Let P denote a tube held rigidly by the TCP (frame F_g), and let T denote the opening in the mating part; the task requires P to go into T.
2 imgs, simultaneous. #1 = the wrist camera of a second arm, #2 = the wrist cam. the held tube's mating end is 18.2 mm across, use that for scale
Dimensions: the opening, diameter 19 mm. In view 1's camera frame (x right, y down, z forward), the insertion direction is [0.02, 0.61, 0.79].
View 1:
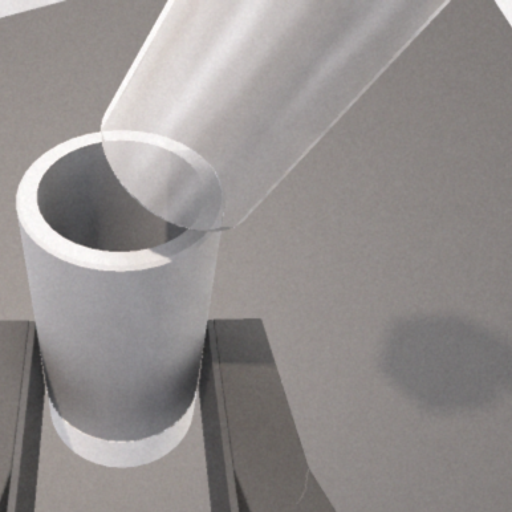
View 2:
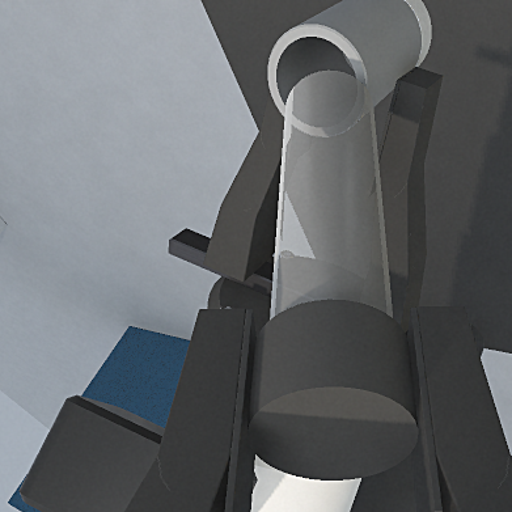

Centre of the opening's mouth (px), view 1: x=120, y=191
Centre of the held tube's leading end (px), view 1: x=176, y=166
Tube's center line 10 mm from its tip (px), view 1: x=228, y=94
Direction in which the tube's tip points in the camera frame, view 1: [-0.41, 0.47, 0.78]
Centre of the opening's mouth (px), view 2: x=315, y=83
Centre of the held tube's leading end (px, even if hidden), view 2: x=329, y=109
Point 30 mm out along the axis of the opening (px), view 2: x=246, y=134
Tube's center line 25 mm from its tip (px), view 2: x=330, y=182
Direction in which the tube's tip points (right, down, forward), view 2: [0.00, -0.75, 0.67]
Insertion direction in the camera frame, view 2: [0.41, -0.56, 0.71]
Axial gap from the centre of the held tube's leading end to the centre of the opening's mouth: 5 mm
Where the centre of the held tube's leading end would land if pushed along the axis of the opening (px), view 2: x=339, y=101
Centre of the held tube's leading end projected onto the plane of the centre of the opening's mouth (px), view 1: x=173, y=203

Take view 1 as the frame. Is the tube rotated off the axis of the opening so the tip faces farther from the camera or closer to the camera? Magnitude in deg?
5 degrees farther

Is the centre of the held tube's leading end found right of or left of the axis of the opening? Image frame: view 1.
Right

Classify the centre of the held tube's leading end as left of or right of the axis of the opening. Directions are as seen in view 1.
Right

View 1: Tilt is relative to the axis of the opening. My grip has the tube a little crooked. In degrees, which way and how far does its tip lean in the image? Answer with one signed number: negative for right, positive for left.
26°

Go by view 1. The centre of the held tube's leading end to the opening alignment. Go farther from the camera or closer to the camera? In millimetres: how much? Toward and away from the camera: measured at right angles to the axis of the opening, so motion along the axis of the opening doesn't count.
2 mm farther

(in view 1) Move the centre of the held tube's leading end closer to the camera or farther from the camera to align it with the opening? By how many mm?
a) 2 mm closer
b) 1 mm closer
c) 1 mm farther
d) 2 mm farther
d
